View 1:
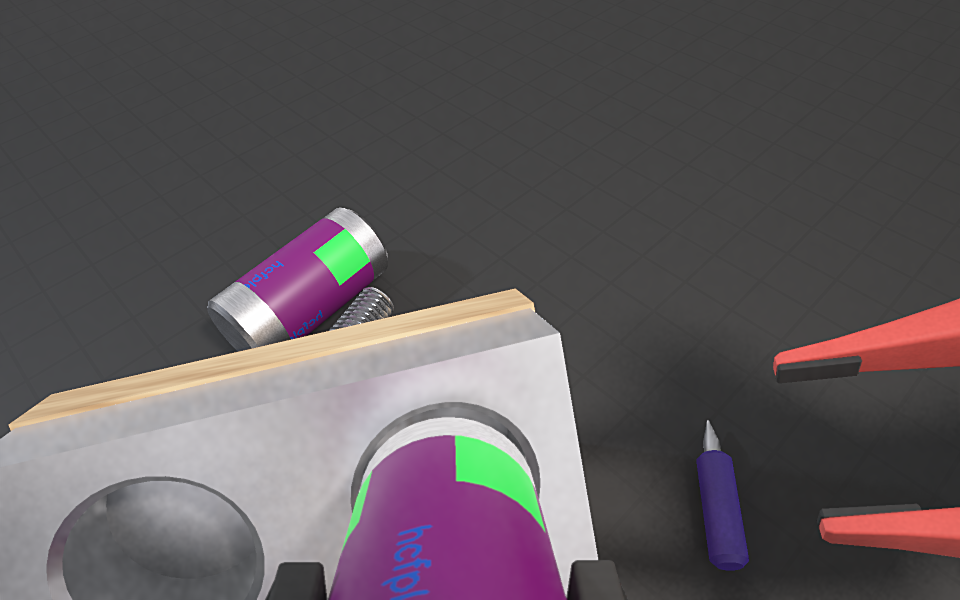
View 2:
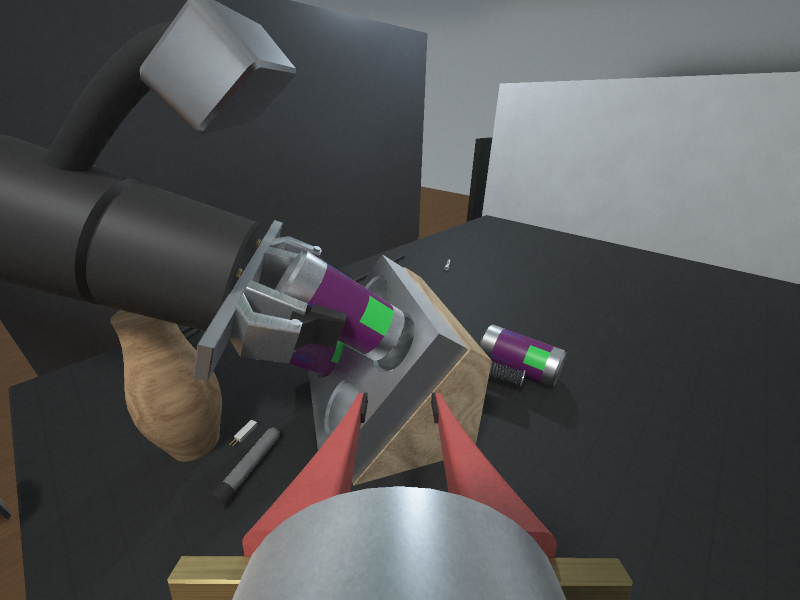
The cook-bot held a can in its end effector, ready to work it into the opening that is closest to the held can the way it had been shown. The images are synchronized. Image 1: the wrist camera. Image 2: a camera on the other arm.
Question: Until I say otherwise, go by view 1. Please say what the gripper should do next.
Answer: Swing the can's back end 7.0° right, pivoting on its leading end. Shift the can 2.3 mm away from the camera. Then guide it straight in.
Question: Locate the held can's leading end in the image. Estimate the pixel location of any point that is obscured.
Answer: (448, 495)
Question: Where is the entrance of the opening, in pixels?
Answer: (448, 492)
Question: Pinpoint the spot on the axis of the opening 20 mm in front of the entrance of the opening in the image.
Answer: (461, 545)
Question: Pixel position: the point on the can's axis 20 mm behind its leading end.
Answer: (447, 551)
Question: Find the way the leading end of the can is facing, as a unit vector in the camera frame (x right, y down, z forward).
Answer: [-0.05, -0.19, 0.98]
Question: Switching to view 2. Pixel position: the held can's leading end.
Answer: (388, 335)
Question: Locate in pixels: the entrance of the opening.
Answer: (392, 341)
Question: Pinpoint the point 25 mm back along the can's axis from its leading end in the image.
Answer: (356, 317)
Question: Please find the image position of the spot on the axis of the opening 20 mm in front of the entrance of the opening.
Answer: (367, 329)
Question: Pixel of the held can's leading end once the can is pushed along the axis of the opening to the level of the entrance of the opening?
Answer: (394, 338)
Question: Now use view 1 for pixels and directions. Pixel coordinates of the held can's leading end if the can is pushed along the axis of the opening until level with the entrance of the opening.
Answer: (445, 483)
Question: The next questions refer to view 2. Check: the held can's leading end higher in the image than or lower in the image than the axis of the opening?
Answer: Higher
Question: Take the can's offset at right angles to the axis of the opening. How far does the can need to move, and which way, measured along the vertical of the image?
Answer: 2.2 mm toward the bottom
